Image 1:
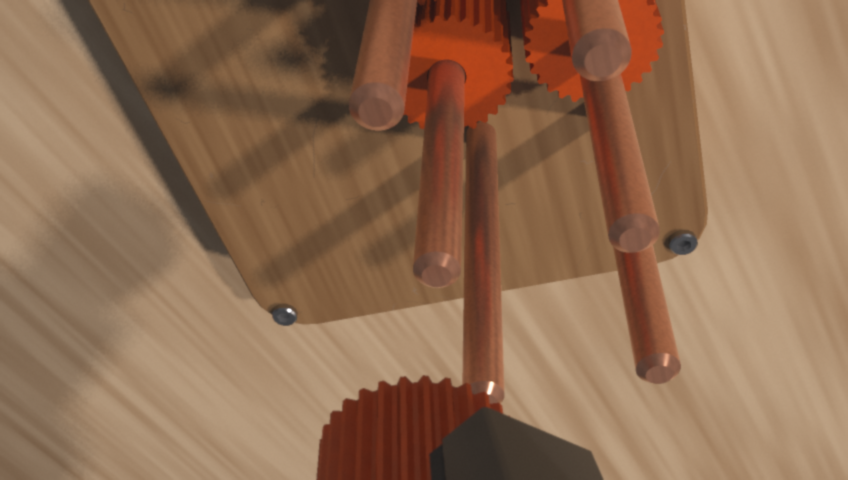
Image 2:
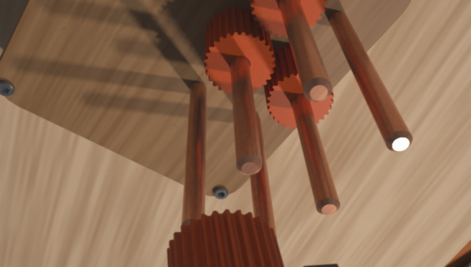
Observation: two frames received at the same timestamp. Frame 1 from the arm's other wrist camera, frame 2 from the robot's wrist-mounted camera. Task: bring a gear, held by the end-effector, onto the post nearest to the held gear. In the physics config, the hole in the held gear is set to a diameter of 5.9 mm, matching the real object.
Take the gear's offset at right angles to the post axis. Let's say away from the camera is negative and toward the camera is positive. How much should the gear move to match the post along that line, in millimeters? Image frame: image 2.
+3 mm
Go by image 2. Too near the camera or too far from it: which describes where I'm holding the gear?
Too far from it.
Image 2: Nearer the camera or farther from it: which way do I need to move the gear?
Nearer the camera.
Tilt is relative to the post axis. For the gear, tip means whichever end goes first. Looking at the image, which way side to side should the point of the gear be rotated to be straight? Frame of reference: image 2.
Right
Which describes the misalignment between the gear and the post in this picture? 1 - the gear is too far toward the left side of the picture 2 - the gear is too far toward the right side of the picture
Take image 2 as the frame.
1
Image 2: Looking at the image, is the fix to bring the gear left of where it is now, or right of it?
The fix is to bring it right.
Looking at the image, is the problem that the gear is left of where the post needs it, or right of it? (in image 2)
It's left of it.
